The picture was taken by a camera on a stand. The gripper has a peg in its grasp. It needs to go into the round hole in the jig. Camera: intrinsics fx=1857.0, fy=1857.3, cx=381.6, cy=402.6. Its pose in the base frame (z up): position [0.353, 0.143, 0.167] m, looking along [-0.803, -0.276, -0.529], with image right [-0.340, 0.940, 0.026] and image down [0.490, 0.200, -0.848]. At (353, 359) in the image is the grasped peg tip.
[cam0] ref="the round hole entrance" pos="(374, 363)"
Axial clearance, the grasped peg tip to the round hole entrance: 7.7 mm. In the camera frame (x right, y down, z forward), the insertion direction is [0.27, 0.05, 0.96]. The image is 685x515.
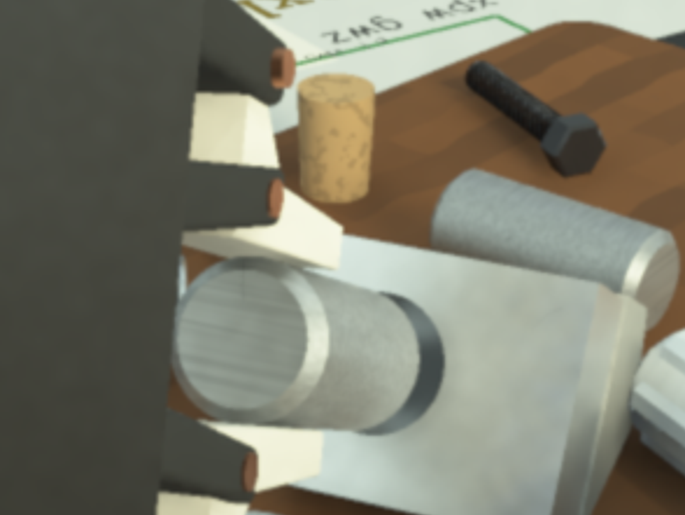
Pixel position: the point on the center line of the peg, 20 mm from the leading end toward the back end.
(310, 351)

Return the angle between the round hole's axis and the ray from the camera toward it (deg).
17°

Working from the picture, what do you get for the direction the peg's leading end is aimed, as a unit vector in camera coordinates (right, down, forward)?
[0.28, 0.03, 0.96]

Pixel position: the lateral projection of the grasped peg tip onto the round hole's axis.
(360, 359)

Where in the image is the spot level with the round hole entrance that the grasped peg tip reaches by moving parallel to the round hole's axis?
(367, 362)

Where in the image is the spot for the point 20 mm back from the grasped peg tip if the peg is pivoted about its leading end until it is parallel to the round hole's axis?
(312, 349)

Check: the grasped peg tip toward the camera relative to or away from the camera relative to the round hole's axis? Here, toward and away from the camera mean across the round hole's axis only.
Away

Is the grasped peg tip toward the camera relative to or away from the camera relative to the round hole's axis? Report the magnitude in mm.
Away, 1 mm

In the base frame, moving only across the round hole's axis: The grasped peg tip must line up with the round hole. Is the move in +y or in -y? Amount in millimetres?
+y, 1 mm

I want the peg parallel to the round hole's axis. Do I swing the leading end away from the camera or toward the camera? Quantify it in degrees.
0°

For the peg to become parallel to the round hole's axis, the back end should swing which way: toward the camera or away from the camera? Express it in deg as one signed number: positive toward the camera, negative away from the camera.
0

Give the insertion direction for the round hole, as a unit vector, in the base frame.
[-0.84, 0.00, -0.54]

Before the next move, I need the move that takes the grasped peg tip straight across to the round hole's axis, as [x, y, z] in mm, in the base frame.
[-0.1, 1.1, 0.1]

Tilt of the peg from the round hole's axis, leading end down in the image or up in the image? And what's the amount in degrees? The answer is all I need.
Up, 1°
